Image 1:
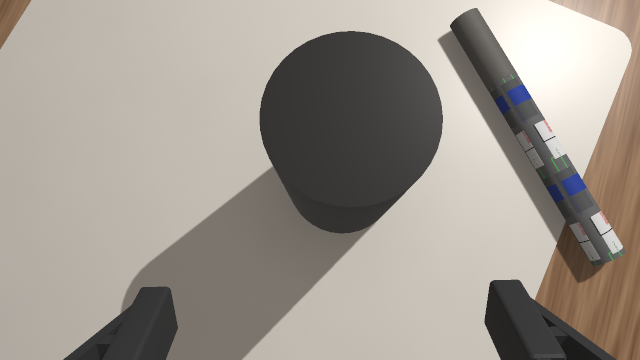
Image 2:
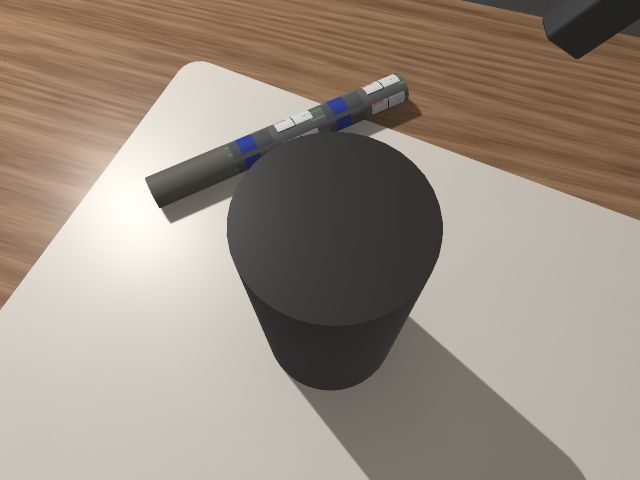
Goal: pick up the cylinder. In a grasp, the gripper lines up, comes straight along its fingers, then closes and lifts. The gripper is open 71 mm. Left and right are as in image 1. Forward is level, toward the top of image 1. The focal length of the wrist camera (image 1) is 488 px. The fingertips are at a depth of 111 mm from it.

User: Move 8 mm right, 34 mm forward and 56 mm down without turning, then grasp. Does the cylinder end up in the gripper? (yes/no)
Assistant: no
